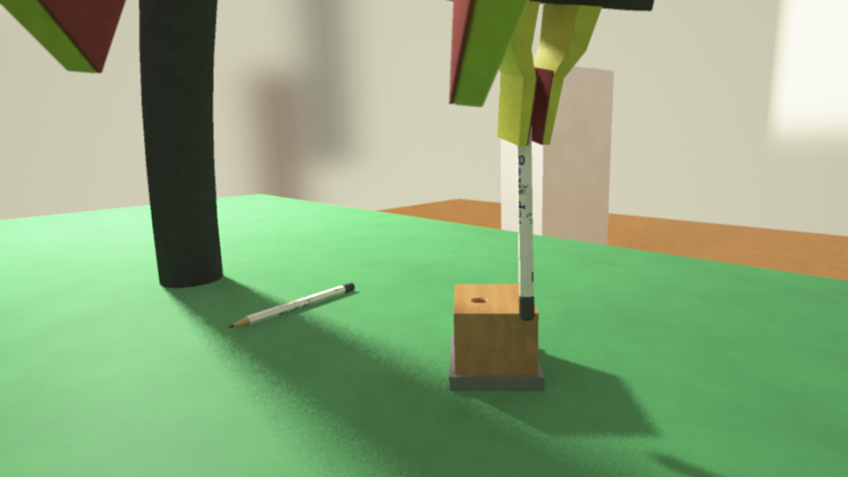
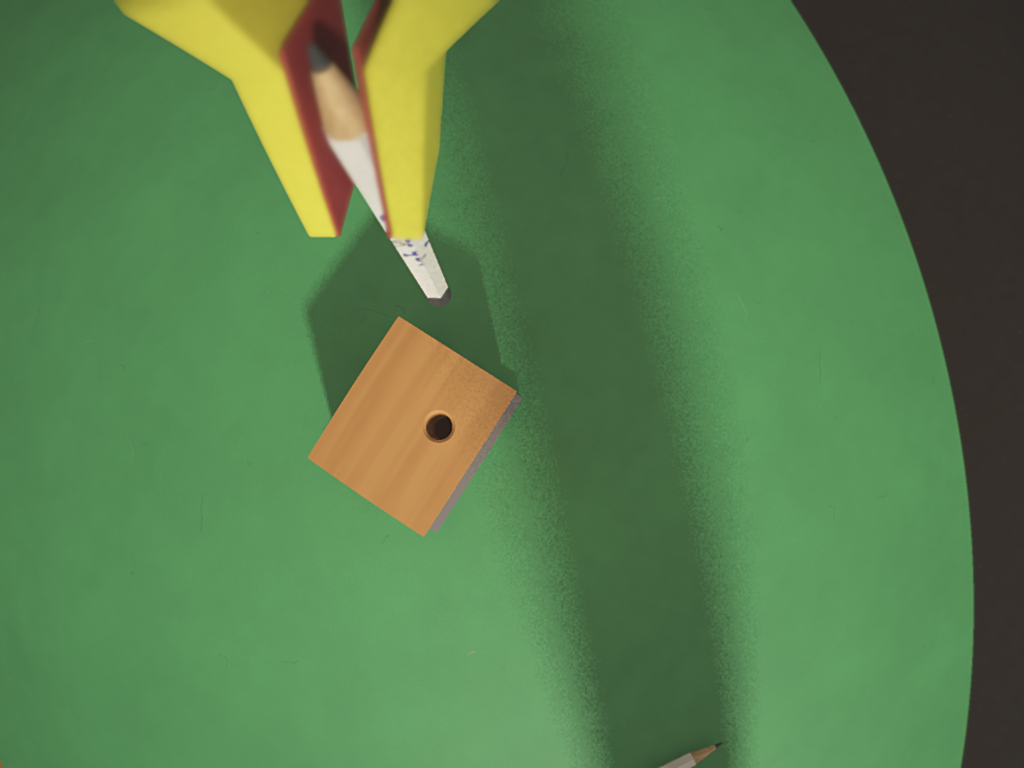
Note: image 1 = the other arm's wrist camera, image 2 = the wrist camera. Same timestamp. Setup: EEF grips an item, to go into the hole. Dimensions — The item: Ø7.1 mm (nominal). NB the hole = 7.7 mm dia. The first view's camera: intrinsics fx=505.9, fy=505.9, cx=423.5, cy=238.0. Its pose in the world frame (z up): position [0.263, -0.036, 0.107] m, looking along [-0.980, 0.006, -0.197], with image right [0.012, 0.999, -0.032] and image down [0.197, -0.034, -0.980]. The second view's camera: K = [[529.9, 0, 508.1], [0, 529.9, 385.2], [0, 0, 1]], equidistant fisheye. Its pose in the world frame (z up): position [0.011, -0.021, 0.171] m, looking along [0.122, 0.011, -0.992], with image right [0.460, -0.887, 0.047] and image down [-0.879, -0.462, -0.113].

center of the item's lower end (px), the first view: (526, 319)
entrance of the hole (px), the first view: (479, 300)
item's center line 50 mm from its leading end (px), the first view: (525, 210)
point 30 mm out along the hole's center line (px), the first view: (478, 244)
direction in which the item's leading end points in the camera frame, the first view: [0.04, 0.99, 0.12]
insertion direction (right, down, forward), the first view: [0.03, 0.98, 0.20]
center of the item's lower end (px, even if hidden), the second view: (439, 295)
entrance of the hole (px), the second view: (438, 426)
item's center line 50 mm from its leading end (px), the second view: (412, 242)
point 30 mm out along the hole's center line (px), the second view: (427, 421)
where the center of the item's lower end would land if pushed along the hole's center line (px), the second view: (439, 296)
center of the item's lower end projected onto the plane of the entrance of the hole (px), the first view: (526, 321)
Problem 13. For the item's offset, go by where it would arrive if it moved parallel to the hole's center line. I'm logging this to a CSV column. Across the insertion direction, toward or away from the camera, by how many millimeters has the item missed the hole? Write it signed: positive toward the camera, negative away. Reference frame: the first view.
30.0
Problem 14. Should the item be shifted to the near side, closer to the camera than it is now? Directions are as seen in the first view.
No
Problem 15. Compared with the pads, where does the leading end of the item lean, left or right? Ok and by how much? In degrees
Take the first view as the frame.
left, 2 deg
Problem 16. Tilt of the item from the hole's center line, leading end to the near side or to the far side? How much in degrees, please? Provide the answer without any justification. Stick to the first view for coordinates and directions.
near side, 4 deg
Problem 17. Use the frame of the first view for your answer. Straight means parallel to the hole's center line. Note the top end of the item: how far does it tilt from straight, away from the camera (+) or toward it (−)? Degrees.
4°
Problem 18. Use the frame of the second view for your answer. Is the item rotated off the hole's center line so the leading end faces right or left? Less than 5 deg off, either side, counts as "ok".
ok
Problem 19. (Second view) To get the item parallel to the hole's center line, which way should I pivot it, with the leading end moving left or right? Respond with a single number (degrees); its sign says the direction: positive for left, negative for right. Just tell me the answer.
+2
